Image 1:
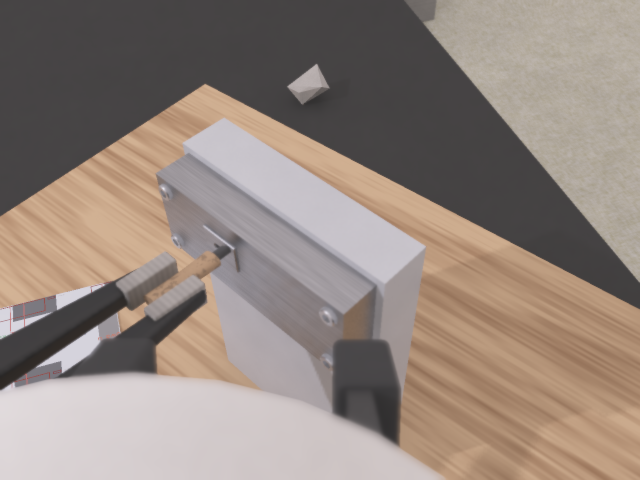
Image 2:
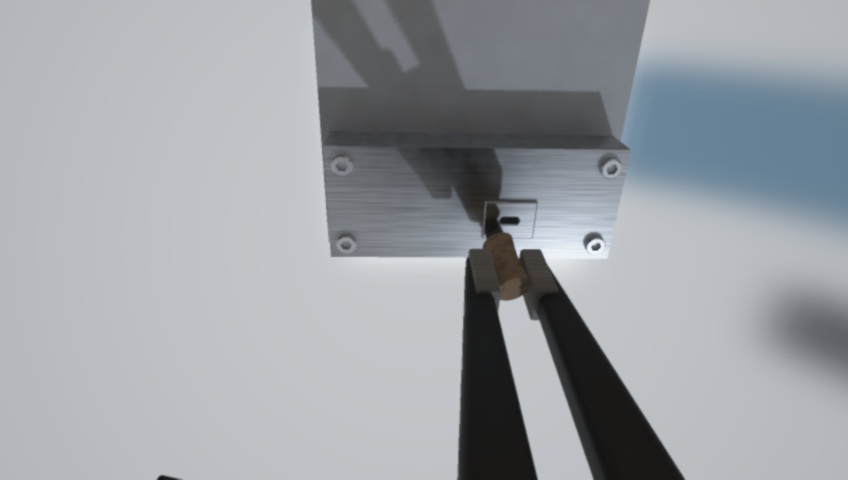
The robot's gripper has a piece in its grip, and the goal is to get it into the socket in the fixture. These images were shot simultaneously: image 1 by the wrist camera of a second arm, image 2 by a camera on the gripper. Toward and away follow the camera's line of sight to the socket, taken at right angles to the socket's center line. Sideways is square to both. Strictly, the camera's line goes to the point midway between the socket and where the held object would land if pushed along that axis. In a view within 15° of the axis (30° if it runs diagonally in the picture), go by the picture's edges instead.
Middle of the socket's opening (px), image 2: (509,221)
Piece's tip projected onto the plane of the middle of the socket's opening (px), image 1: (227,248)

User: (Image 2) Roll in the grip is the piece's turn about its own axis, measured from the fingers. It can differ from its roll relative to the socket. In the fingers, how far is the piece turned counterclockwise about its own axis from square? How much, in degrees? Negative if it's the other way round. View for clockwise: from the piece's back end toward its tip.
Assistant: 29
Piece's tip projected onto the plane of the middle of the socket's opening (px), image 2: (494,233)
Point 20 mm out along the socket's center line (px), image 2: (522,251)
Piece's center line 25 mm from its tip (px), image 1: (169,290)
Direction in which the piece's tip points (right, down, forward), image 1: [0.69, -0.55, 0.48]

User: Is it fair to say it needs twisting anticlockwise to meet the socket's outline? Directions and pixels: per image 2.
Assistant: No

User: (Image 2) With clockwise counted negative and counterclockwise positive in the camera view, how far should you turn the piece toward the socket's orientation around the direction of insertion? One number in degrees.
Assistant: -29°
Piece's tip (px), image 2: (494,233)

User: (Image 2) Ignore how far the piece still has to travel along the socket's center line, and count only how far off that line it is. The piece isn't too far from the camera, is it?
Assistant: Yes, it is.

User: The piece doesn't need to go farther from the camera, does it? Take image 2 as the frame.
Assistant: No, it doesn't.
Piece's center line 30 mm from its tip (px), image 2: (511,284)
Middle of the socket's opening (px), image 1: (220,249)

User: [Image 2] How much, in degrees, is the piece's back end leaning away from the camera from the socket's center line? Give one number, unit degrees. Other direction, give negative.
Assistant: 0
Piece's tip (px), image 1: (226,248)
